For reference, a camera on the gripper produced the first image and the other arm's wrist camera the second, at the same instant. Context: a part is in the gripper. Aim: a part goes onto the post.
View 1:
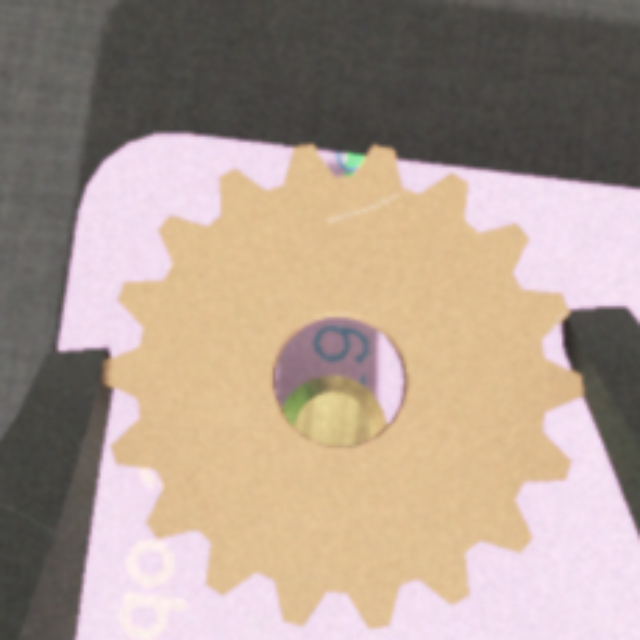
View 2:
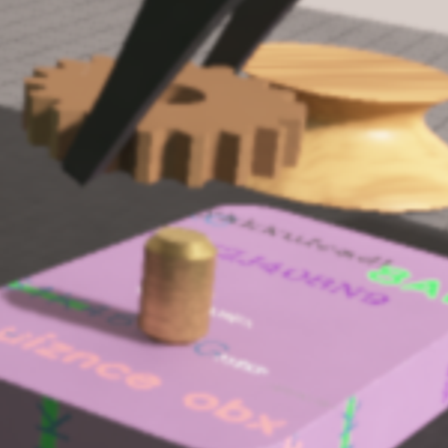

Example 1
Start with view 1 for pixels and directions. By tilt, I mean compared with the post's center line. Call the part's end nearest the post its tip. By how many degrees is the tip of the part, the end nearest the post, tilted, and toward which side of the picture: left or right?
2° to the right
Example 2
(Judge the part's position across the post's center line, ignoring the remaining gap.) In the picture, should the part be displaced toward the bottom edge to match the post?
Yes
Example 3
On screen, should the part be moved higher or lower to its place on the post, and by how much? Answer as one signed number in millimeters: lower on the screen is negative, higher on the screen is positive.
-5.0 mm
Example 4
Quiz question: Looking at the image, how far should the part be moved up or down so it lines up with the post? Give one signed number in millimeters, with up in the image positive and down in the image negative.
-5.0 mm
